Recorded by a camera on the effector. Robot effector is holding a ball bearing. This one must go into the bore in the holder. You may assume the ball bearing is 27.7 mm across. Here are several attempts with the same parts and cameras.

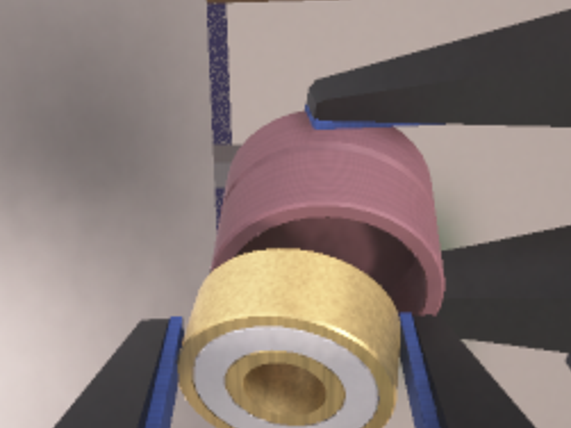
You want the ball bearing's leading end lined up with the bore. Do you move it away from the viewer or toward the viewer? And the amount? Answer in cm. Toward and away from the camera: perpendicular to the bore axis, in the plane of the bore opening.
0.23 cm away

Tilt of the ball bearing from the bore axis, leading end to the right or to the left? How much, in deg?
5.6° right

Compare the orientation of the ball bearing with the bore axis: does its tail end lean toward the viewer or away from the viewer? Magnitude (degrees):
0.4° away
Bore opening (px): (326,292)
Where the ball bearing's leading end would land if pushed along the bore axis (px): (299,280)

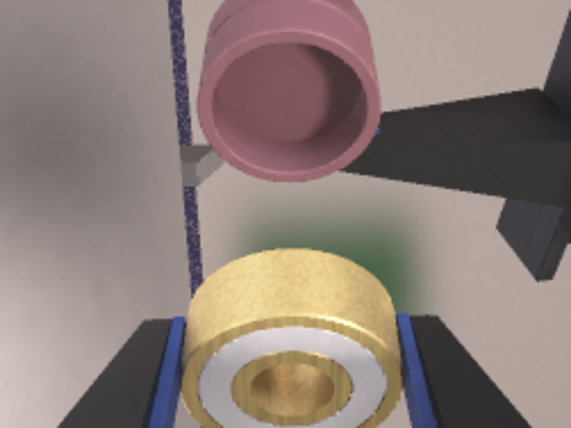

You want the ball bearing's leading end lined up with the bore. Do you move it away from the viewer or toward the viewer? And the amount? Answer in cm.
0.01 cm toward

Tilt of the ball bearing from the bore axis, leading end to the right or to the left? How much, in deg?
0.0°

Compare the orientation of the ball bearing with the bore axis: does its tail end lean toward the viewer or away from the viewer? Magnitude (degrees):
0.0°
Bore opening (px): (289,112)
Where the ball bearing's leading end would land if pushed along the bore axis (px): (289,112)

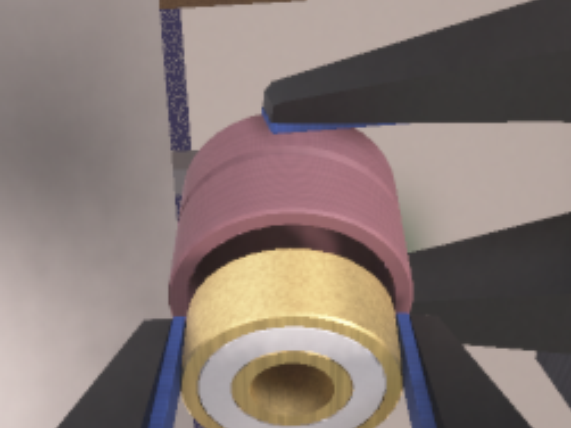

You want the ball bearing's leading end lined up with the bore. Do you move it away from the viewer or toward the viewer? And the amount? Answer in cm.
0.00 cm

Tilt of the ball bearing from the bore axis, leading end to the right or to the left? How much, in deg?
0.0°

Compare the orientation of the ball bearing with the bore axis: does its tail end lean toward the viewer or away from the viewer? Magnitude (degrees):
0.0°
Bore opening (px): (291,303)
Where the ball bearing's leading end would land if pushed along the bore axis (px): (291,303)

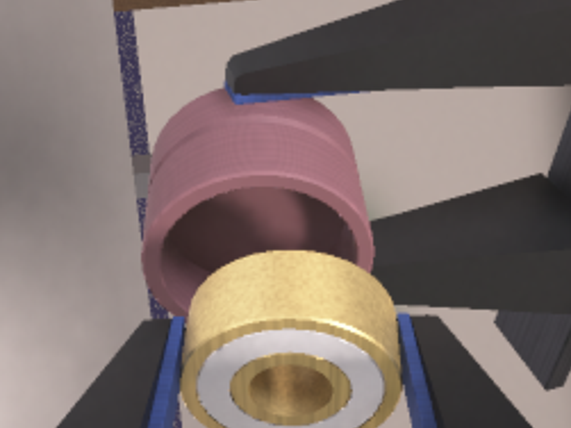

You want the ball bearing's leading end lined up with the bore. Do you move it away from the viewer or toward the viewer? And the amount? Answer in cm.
0.00 cm

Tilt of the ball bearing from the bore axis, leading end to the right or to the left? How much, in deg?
5.4° right

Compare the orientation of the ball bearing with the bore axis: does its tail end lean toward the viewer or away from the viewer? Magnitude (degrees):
0.8° away
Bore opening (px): (259,264)
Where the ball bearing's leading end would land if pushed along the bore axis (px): (286,261)

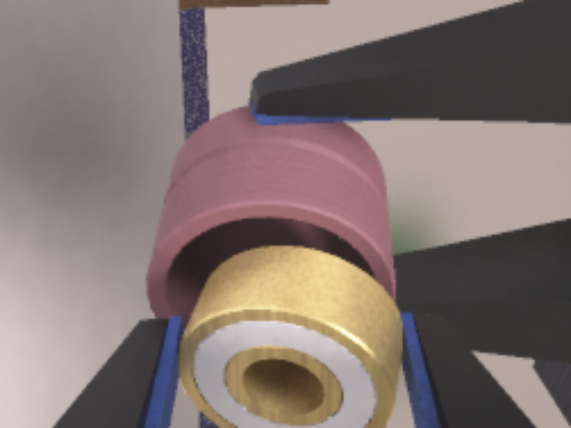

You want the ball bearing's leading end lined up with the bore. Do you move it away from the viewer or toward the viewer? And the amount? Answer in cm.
0.19 cm toward

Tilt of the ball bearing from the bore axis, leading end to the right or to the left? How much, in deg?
10.6° right

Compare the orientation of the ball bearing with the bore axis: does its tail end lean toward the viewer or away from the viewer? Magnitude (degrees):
0.7° toward
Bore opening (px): (271,297)
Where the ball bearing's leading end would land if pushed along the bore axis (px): (301,309)

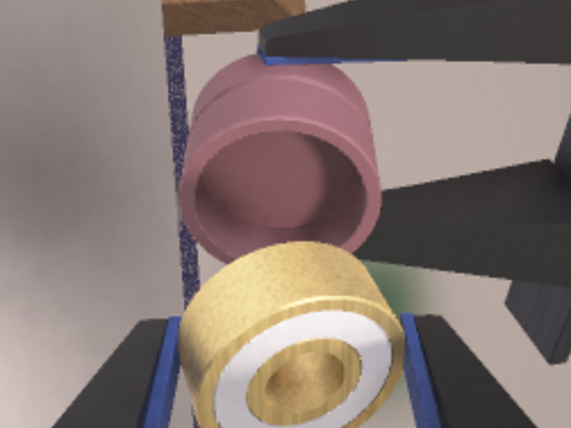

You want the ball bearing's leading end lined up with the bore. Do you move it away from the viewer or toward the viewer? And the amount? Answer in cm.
0.31 cm away

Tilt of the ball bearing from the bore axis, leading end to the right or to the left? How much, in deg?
17.4° left

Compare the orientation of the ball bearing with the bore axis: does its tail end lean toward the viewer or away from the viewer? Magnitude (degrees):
2.2° toward
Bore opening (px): (280,203)
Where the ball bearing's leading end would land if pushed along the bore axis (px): (280,188)

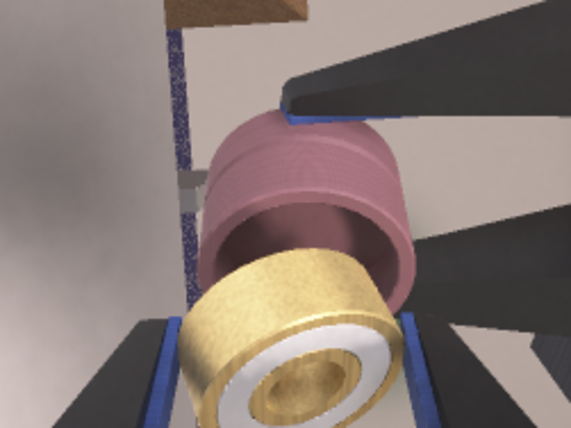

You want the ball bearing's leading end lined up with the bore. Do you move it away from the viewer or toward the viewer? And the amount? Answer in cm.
0.61 cm away

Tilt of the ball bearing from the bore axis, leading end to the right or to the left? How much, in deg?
19.5° left

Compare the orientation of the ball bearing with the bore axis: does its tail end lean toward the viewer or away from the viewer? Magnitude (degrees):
4.9° away
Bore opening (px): (306,275)
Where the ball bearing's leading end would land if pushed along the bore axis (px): (278,246)

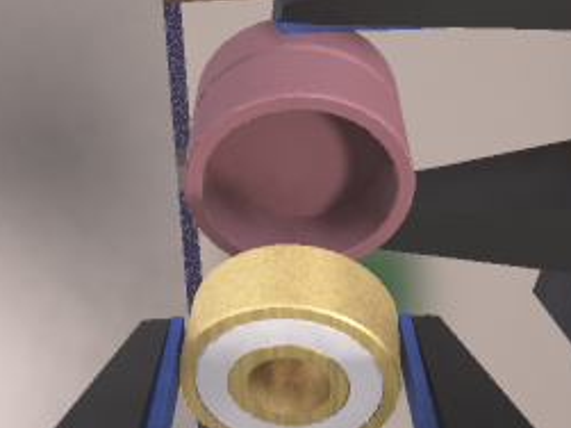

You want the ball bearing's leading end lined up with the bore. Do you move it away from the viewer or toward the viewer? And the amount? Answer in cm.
0.79 cm toward

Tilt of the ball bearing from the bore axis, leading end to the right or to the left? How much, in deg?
4.6° right

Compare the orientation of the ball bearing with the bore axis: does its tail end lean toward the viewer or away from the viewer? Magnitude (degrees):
3.4° toward
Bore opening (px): (299,192)
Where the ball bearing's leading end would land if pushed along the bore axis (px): (293,232)
